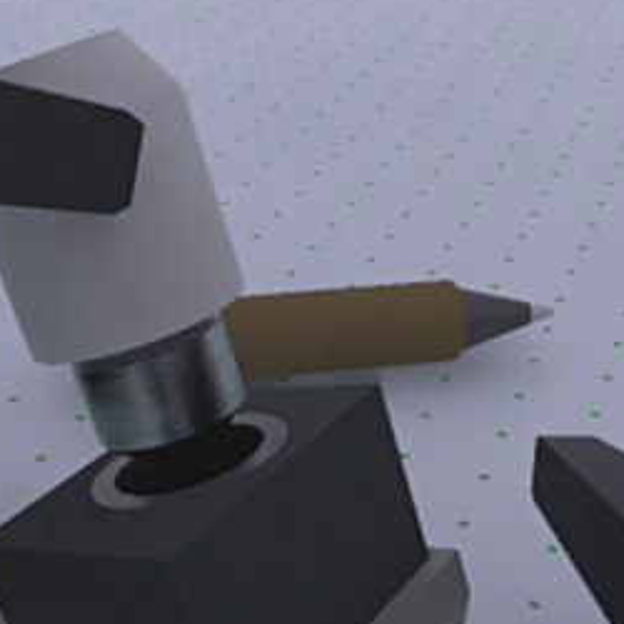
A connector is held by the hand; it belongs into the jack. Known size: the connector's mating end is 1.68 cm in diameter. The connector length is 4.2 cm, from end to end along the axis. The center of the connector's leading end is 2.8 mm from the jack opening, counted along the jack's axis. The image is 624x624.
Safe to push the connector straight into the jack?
Yes. It's lined up and straight, so guide it straight in.
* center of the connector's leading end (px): (179, 436)
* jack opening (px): (188, 458)
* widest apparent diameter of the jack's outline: 158 px
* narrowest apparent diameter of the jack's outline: 53 px
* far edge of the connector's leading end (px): (173, 420)
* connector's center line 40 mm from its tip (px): (51, 74)
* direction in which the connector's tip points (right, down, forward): [0.31, 0.90, 0.32]
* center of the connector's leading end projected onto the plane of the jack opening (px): (187, 459)
